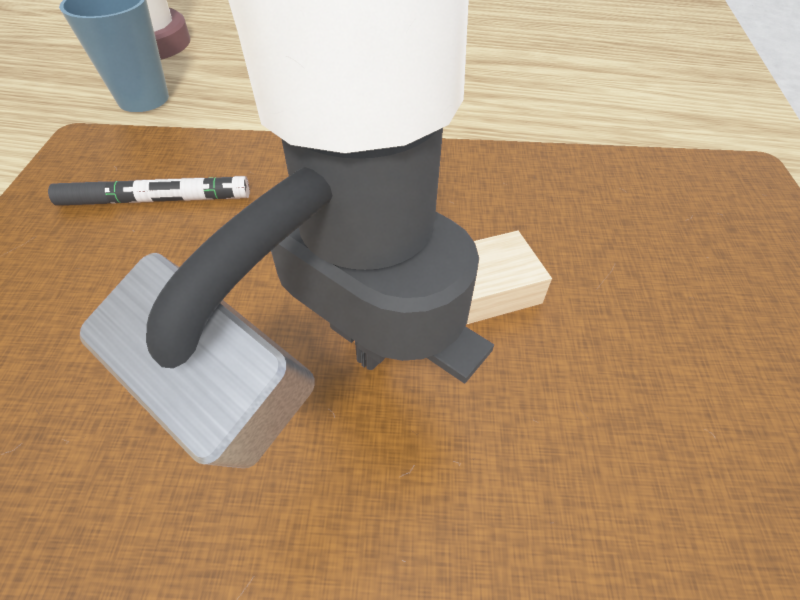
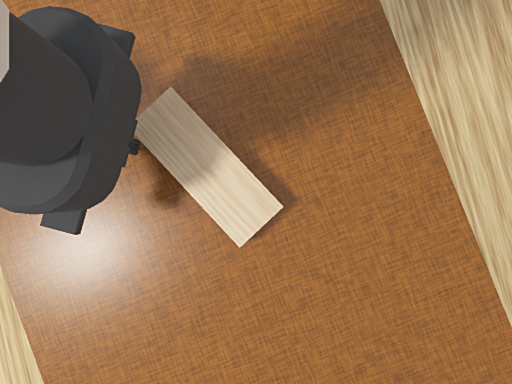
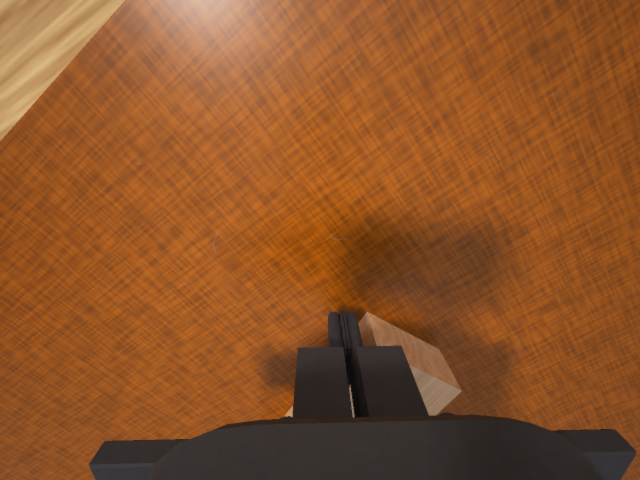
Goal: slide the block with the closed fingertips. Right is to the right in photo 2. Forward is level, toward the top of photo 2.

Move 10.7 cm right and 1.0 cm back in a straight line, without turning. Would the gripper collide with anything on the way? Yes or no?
Yes
